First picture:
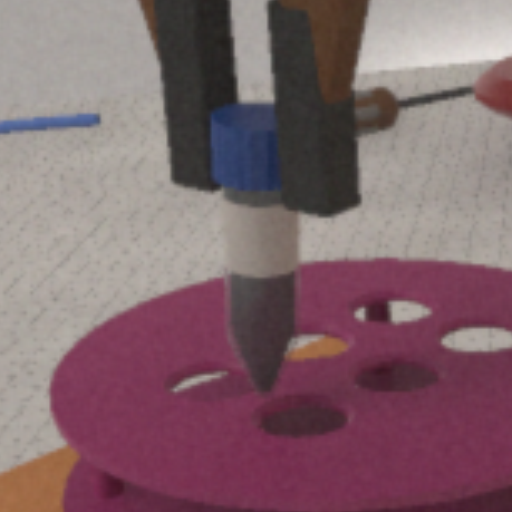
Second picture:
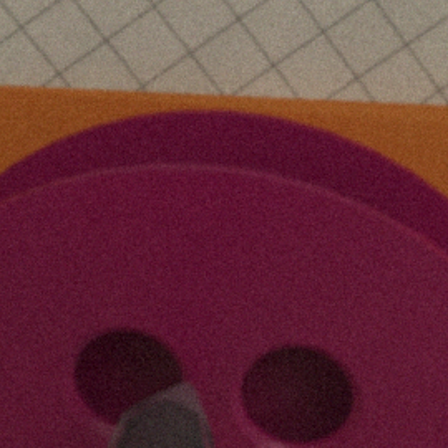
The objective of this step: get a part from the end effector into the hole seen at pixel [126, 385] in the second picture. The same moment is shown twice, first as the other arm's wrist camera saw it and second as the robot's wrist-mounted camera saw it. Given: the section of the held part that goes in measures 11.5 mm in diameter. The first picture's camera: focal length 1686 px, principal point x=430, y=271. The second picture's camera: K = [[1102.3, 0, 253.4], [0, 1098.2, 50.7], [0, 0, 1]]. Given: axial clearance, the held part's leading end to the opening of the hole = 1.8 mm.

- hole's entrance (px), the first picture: x=303, y=414
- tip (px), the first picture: x=264, y=393
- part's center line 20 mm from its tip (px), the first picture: x=262, y=277
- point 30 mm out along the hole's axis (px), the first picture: x=291, y=232
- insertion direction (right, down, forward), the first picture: [0.03, 0.94, 0.34]
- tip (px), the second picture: x=185, y=392
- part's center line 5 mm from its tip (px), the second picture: x=175, y=416
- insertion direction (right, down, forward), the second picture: [0.10, -0.27, 0.96]
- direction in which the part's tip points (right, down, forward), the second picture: [0.17, -0.26, 0.95]
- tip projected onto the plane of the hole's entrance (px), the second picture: x=187, y=384
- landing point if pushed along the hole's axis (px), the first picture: x=265, y=403
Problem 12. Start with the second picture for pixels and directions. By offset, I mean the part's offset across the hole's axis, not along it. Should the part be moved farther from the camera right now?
Yes
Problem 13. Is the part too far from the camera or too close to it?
Too close to the camera, by 2.8 mm.
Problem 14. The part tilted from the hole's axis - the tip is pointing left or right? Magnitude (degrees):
4 degrees right
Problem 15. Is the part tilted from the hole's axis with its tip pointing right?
yes
